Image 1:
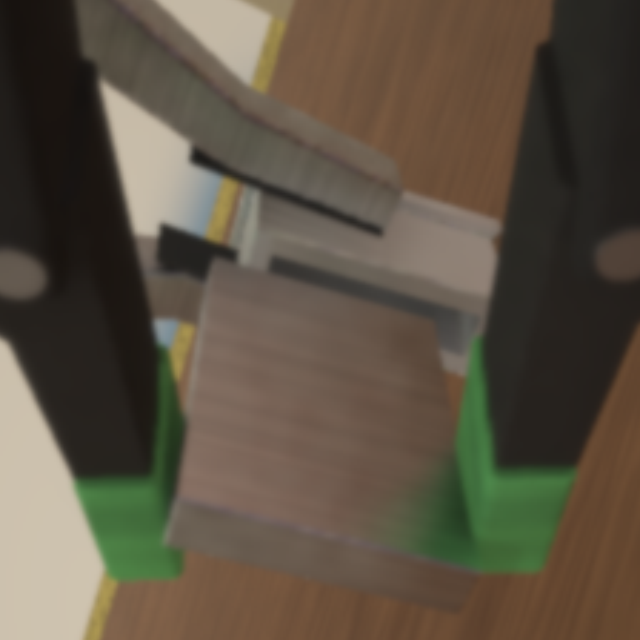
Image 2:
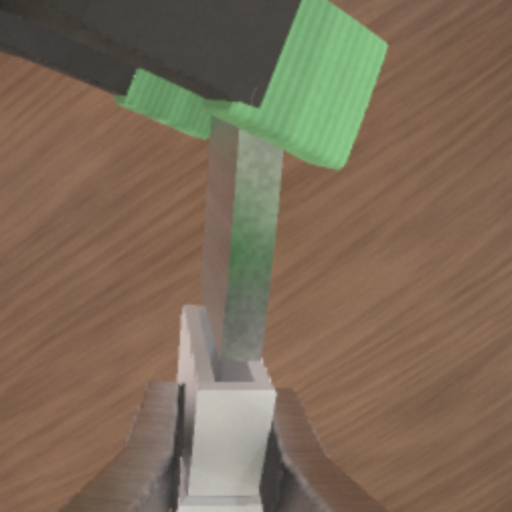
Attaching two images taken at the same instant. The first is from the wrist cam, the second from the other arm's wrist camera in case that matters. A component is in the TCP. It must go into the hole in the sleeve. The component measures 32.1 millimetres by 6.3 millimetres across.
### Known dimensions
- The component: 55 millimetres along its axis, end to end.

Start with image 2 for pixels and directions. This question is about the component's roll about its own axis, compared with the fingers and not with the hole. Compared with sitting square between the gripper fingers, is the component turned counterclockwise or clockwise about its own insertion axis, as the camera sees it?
Clockwise
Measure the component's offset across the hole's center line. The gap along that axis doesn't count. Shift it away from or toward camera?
Away
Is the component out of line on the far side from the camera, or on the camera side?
On the camera side, 8.6 mm.
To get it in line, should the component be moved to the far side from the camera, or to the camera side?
To the far side from the camera, 8.6 mm.
